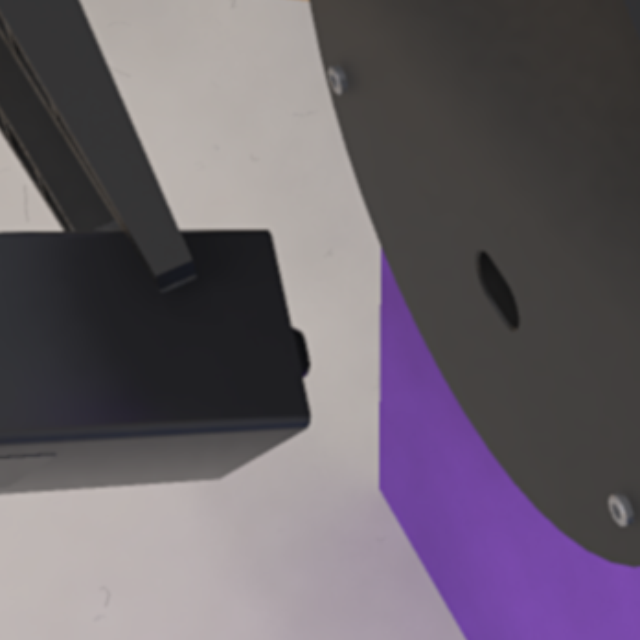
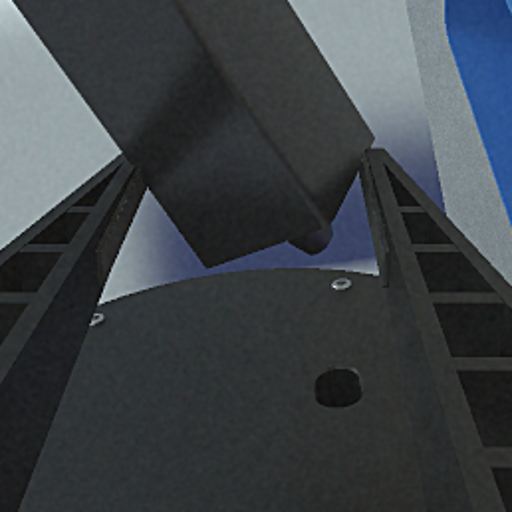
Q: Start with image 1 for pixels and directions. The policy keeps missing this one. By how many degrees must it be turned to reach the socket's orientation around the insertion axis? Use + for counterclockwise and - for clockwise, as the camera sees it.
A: 26°

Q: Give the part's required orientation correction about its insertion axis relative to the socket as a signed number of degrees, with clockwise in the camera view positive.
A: -26°

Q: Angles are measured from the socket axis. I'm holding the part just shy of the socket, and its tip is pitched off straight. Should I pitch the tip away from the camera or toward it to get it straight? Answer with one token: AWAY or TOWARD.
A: TOWARD

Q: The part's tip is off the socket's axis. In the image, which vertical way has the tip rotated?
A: Down

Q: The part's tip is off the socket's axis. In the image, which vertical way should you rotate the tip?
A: Up

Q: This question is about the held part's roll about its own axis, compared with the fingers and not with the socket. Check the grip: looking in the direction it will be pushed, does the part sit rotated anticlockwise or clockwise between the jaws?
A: It sits rotated clockwise between the jaws.

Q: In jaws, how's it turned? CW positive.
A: +23°

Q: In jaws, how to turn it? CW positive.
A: -23°

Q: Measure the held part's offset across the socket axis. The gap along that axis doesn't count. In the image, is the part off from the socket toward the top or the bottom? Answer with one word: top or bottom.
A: top

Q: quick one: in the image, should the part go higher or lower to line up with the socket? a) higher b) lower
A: b

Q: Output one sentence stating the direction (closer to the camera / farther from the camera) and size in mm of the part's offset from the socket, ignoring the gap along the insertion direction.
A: The part is 1.0 mm farther from the camera.
